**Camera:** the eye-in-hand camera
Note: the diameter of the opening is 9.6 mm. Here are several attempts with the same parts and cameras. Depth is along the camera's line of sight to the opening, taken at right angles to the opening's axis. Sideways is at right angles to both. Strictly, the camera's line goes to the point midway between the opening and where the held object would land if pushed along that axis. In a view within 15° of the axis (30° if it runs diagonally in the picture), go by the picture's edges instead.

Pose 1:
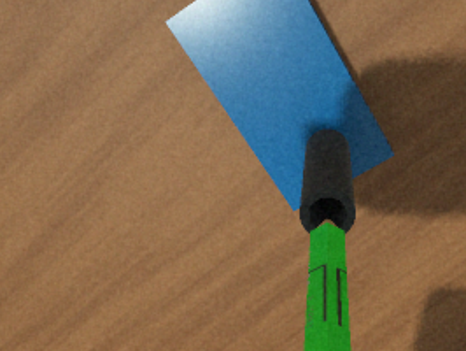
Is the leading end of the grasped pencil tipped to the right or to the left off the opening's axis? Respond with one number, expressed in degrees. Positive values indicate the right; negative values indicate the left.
0

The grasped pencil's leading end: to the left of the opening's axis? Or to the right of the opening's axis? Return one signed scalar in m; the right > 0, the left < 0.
0.000

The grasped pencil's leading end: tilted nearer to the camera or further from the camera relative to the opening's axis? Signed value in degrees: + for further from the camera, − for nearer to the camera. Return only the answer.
0

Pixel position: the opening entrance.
(327, 215)

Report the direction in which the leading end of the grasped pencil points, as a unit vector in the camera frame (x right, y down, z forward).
[0.00, -0.51, 0.86]

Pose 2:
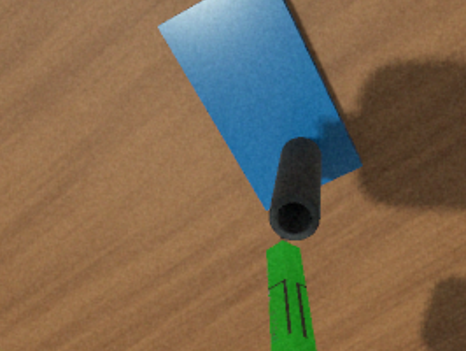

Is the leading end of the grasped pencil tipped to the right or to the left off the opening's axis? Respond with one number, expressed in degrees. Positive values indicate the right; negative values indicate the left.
-6

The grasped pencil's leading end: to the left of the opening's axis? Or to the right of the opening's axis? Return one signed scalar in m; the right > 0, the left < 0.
-0.003

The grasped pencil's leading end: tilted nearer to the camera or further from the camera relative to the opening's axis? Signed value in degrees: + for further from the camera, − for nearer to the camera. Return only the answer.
4

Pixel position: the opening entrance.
(294, 218)

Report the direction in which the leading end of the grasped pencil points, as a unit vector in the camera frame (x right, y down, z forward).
[-0.11, -0.47, 0.88]

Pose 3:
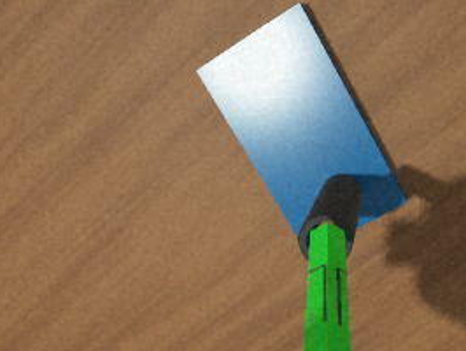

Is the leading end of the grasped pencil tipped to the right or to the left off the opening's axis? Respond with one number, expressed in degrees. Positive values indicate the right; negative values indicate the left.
-9

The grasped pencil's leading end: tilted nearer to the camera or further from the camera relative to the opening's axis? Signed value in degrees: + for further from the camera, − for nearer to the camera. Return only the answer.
-6

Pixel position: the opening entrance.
(325, 241)

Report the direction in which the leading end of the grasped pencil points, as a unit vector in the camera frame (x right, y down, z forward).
[0.00, -0.51, 0.86]

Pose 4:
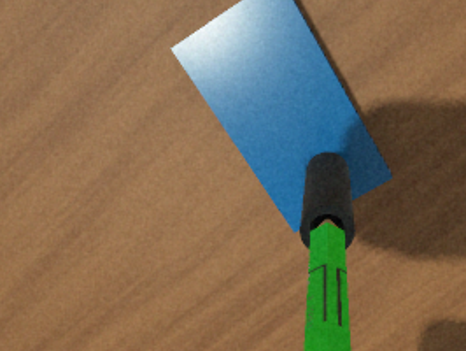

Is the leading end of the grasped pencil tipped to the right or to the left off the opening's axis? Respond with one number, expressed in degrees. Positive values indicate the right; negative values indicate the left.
0

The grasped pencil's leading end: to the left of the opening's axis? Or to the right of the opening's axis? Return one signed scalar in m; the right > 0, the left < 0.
0.000

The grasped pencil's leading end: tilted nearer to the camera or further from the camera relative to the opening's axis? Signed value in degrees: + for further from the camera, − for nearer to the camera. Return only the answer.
-3

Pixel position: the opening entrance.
(327, 231)

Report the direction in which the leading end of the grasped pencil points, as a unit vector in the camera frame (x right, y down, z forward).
[0.00, -0.51, 0.86]

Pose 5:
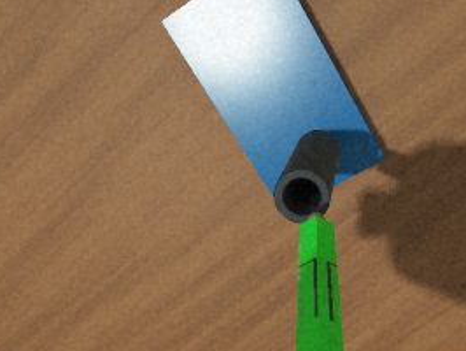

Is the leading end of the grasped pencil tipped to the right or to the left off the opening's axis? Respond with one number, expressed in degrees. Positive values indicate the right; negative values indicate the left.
-7

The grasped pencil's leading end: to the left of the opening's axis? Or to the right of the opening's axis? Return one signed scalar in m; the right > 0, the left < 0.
0.005

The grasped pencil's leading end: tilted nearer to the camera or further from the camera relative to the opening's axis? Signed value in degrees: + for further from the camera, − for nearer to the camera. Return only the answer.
-5

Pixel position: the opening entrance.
(301, 197)

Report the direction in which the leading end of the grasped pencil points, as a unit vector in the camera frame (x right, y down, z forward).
[-0.03, -0.53, 0.85]

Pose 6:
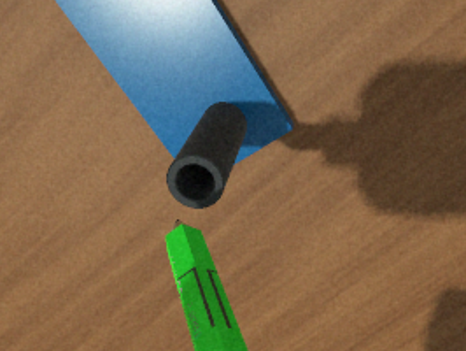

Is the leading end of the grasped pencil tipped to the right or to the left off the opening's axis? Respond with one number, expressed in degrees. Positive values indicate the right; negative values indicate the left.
-18

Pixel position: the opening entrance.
(195, 182)

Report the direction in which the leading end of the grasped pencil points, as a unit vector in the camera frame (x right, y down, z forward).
[-0.34, -0.50, 0.79]

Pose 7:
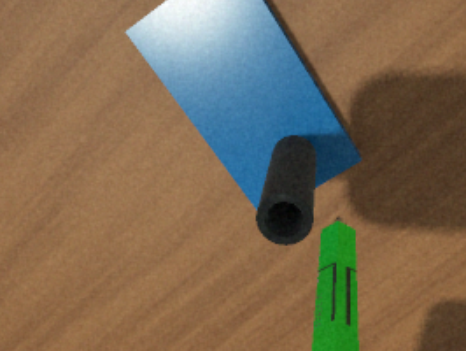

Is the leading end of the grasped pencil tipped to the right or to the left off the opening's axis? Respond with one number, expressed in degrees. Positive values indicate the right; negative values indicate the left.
1

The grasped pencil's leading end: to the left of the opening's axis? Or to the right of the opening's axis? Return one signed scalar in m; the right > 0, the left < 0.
0.014

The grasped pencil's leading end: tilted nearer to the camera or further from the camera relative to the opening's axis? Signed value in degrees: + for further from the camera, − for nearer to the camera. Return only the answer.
-2

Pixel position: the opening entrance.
(284, 220)

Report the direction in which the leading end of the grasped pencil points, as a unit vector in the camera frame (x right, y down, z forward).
[0.03, -0.52, 0.86]

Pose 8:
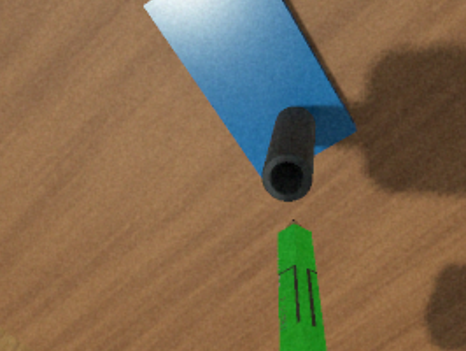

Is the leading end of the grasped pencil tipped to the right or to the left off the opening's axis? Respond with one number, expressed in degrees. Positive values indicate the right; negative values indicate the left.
-5

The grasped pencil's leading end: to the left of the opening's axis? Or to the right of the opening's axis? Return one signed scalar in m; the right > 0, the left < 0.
0.003

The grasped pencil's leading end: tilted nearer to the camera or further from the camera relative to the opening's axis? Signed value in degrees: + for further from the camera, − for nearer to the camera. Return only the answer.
1

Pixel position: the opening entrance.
(287, 178)

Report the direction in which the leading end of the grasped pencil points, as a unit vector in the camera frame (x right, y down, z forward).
[-0.08, -0.51, 0.86]
